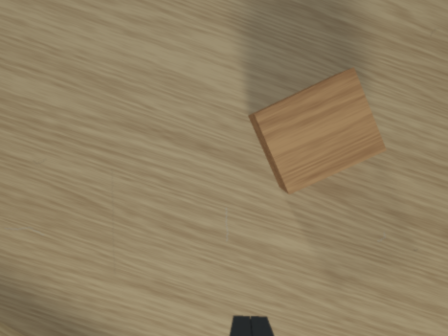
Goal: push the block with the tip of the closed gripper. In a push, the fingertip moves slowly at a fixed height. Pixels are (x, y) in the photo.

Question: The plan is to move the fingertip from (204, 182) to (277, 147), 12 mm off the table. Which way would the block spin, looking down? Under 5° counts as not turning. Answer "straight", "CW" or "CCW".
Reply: straight
